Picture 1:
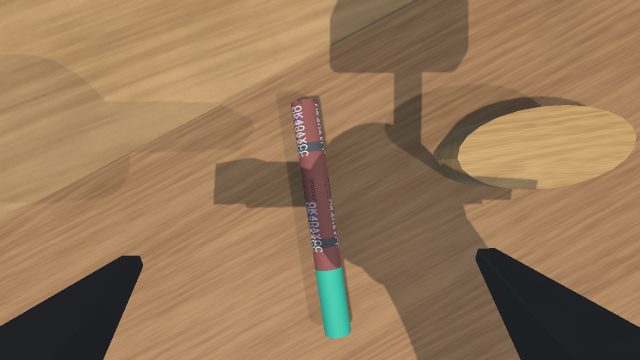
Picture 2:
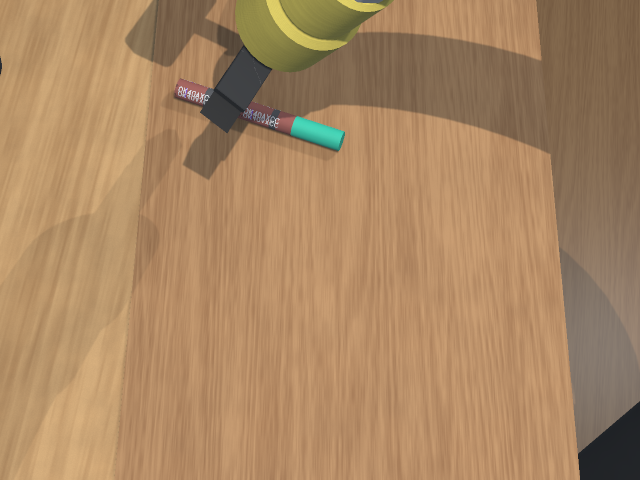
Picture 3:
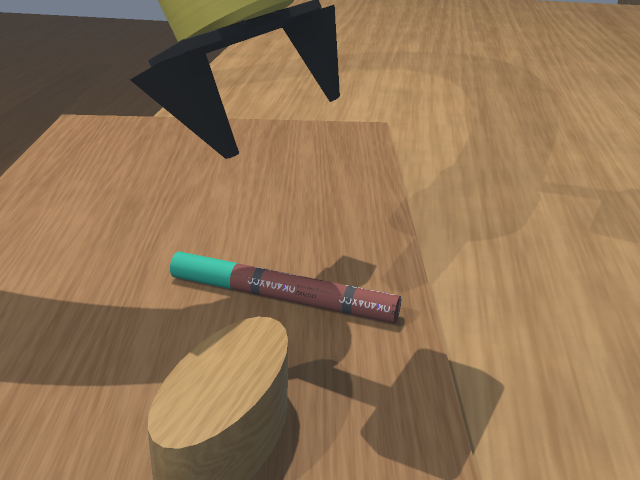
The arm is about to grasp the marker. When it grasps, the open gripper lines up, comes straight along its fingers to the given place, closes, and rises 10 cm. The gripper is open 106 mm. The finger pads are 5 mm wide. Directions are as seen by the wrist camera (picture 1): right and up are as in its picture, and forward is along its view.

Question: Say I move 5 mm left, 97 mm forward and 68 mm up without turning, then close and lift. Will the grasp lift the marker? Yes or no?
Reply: Yes
